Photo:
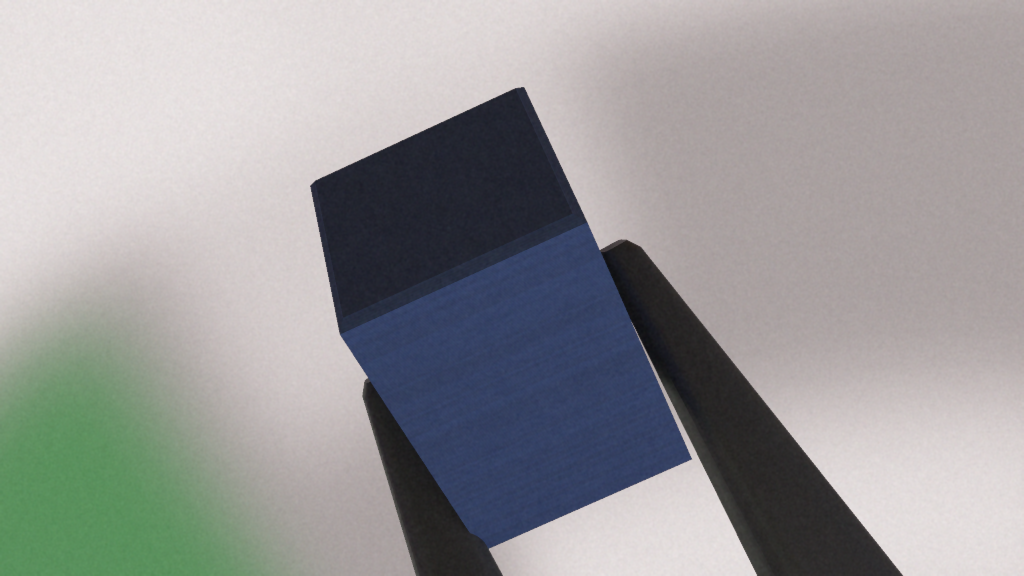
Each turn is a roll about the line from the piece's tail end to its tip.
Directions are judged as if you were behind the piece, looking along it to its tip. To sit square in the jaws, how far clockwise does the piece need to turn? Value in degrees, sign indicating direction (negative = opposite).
13
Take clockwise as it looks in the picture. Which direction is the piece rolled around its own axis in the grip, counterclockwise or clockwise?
Clockwise
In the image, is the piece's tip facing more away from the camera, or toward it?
Toward
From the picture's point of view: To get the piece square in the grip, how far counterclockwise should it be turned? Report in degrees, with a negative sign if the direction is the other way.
13
